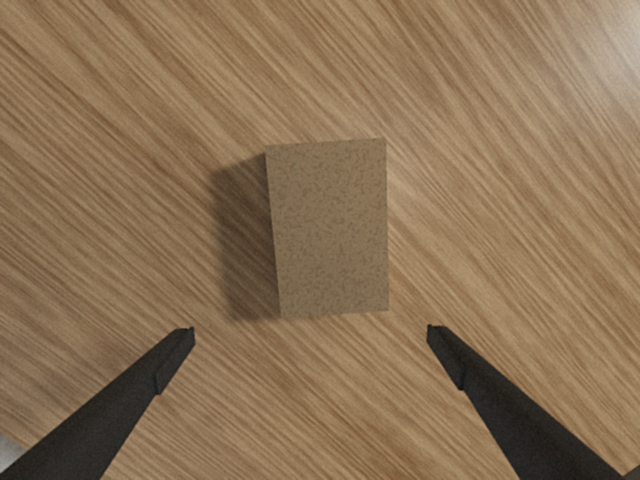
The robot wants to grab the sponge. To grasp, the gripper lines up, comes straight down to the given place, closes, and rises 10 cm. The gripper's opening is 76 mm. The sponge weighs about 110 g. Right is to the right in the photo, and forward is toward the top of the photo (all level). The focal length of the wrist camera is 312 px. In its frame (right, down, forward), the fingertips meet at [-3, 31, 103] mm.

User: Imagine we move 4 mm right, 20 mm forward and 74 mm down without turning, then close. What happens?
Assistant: It's held firmly, and lifts cleanly.

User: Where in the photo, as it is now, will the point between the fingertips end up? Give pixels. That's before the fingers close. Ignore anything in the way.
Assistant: [318, 232]

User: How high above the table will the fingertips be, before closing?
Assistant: 16 mm

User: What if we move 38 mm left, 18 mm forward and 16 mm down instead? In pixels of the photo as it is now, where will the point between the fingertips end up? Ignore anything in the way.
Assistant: [207, 266]

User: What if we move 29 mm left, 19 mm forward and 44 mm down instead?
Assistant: [247, 248]

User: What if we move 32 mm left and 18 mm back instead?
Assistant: [218, 384]

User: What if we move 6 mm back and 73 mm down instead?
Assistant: [312, 277]

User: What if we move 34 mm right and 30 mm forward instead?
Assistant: [421, 244]

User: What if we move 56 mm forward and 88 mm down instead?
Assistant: [312, 165]

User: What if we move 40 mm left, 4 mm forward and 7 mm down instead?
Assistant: [194, 313]
